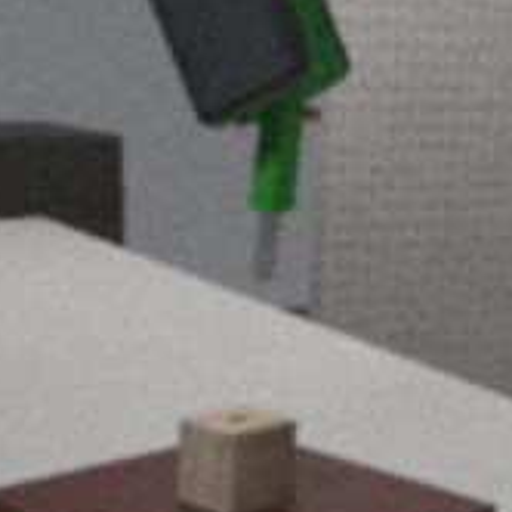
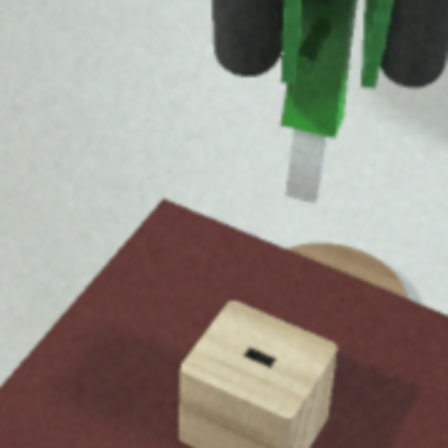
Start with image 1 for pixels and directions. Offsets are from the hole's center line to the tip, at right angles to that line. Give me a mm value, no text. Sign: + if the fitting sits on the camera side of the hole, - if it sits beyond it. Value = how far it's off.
5.7

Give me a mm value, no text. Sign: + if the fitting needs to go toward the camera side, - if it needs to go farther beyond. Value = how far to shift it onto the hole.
-5.7

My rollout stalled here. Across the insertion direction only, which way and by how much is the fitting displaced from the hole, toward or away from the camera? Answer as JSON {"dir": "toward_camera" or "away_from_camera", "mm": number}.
{"dir": "toward_camera", "mm": 5.7}

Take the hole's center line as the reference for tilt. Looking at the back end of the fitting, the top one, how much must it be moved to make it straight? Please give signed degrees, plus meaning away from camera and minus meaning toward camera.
+3.8°

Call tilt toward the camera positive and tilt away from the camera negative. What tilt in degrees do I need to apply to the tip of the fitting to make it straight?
+3.8°

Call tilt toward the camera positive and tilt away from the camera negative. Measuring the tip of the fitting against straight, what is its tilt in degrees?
-3.8°

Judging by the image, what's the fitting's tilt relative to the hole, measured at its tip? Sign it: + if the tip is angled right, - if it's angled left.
-5.1°

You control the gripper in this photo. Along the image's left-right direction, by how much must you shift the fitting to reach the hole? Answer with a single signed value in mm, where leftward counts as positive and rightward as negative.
+4.0 mm

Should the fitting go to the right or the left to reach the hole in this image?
The left

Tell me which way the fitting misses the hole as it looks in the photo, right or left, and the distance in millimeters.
Right, 4.0 millimeters
